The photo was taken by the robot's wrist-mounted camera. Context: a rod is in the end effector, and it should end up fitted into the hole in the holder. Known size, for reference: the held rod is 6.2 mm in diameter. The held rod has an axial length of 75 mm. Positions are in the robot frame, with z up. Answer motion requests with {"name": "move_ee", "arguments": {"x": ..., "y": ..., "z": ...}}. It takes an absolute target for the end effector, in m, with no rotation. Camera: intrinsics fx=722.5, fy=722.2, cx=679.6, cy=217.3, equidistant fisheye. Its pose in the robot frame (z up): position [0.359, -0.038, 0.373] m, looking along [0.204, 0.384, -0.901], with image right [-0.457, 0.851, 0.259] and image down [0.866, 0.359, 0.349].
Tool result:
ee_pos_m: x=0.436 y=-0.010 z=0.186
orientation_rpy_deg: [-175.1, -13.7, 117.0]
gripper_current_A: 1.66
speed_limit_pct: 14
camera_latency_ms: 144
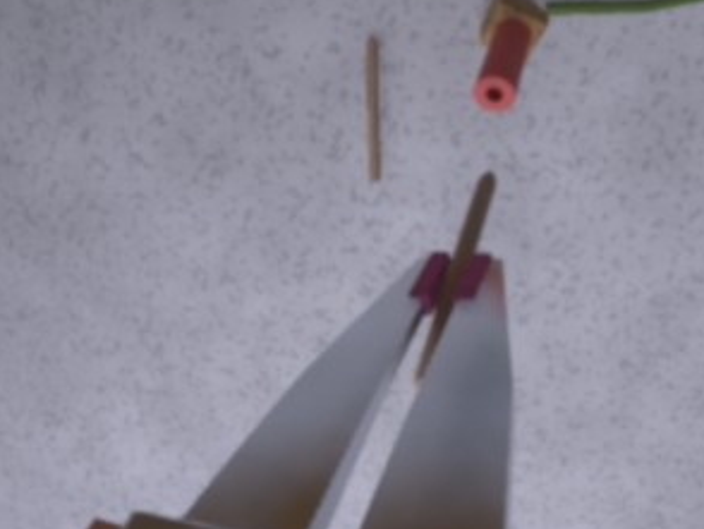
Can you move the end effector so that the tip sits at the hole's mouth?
{"name": "move_ee", "arguments": {"x": 0.419, "y": -0.016, "z": 0.150}}
